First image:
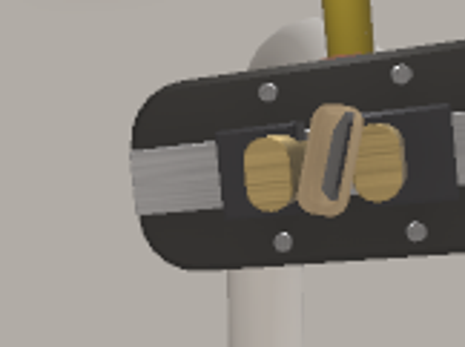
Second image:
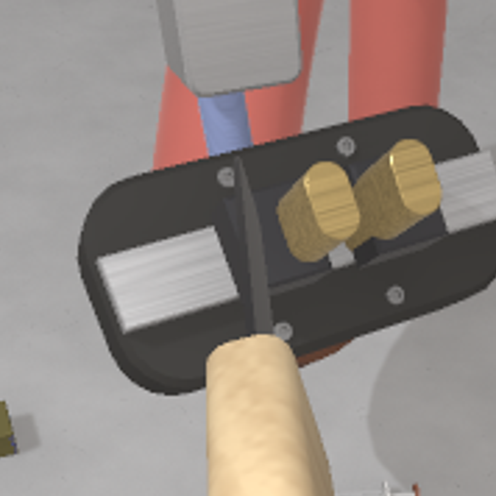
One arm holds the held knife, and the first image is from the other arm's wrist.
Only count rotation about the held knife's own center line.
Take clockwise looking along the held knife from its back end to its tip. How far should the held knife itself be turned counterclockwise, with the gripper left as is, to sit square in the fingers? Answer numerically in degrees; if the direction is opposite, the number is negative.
-15.9
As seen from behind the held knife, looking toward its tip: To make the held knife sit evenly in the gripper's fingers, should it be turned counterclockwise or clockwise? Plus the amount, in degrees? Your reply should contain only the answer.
15.9° clockwise
